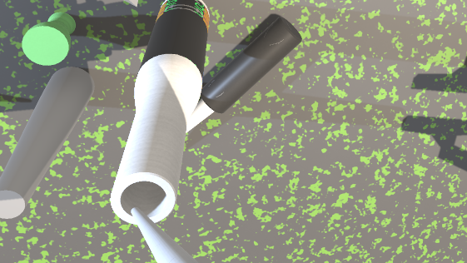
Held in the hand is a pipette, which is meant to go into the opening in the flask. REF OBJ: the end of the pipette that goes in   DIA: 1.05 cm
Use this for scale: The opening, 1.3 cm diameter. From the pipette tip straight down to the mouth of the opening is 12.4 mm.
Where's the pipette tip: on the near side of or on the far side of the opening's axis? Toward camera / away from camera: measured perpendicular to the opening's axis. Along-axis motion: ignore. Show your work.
Leading end at [134, 210], opening at [143, 199]
Gap along the axis ≈ 12.4 mm
Pushed straight in, it lands at [141, 184]
Its miss has a component of 15.1 px to the near side
Scale that way ≈ 2.93 px/mm
Offset = 15.1 / 2.93 = 5.2 mm
Answer: near side

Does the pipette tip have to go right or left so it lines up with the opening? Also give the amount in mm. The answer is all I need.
1.7 mm right

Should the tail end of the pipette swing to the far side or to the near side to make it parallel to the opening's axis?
far side

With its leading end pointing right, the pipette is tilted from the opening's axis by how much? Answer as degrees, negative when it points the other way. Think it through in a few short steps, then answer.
Leading end at [134, 210]
20 mm back along its center line: [163, 247]
If it were straight, that would be at [122, 261]
The difference has a component of 37.0 px right
At about 4.23 px/mm, that's 37.0 / 4.23 = 8.7 mm
Its tail end leans asin(8.7 / 20) = 26° that way, so its leading end points left
Answer: -26
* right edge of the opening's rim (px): [166, 202]
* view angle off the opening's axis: 36°
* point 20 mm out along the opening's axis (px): [133, 245]
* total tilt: 28°
